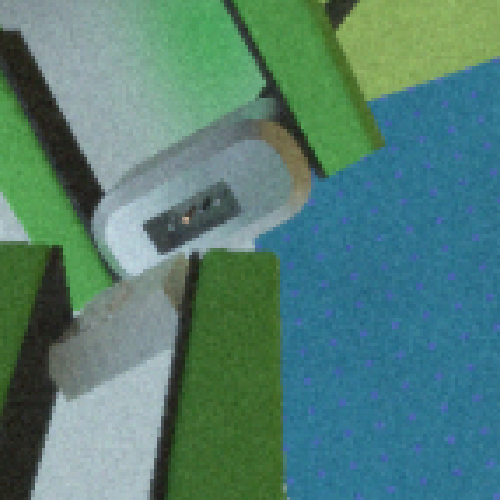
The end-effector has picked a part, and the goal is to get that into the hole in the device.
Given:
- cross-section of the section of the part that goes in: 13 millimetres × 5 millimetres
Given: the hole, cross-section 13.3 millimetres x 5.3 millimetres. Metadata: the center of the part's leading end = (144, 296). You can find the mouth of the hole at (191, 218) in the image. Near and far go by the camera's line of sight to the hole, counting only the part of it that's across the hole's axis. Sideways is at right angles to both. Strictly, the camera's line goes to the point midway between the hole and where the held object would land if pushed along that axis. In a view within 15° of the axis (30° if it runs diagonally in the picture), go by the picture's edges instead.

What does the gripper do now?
Swing the part's rear end 5° further from the camera, pivoting on its leading end. Then push it straight in.
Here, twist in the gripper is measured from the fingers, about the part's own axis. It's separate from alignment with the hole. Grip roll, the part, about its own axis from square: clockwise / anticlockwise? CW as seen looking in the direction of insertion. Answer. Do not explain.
Anticlockwise
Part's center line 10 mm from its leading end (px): (128, 322)
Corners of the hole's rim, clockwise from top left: (140, 224), (223, 178), (244, 212), (161, 257)
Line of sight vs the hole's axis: 20°
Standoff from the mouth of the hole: 29.5 mm
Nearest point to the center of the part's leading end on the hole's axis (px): (145, 295)
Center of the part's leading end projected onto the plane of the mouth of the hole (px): (191, 218)
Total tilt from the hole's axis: 5°
